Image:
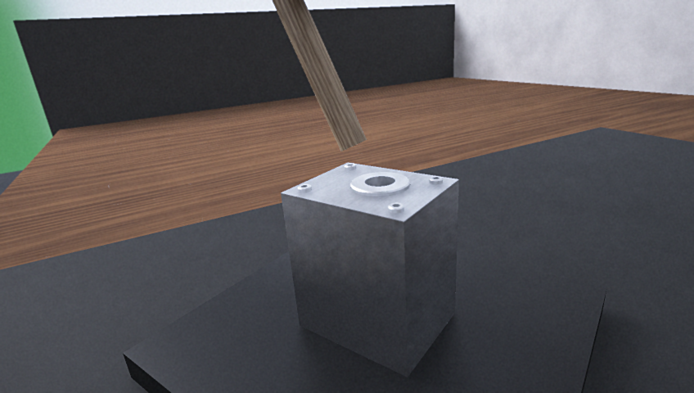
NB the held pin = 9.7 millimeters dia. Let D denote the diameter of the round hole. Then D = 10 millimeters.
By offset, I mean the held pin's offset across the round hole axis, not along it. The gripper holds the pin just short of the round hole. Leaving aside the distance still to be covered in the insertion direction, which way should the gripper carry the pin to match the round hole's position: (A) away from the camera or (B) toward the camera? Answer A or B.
B

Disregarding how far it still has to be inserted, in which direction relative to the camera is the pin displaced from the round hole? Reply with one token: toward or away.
away

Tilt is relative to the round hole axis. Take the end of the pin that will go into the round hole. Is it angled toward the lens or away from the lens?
Toward the lens

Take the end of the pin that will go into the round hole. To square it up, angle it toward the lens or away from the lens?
Away from the lens

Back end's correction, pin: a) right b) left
a

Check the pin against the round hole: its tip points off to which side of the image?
Right

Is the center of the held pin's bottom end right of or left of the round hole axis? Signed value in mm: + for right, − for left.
-8

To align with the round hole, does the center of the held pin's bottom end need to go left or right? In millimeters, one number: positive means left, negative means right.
-8
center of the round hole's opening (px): (379, 181)
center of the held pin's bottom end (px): (353, 145)
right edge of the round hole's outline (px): (395, 180)
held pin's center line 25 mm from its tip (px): (322, 77)
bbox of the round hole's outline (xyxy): [364, 176, 395, 186]
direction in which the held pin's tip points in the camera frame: [0.42, 0.90, 0.10]
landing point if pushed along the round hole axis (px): (355, 172)
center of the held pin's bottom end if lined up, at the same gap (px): (378, 152)
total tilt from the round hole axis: 25°
